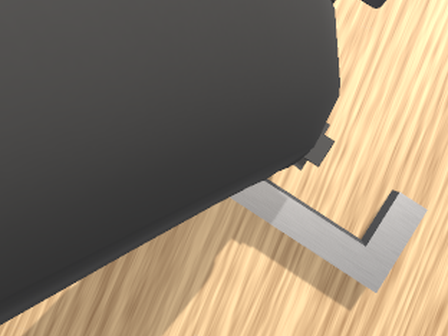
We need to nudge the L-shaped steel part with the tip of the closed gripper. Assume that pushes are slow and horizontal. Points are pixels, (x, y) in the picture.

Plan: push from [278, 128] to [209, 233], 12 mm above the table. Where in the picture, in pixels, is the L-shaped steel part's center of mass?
[330, 225]

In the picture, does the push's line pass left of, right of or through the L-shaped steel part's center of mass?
Left of it

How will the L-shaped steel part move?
It slides, and turns counterclockwise by about 40° (seen from above).
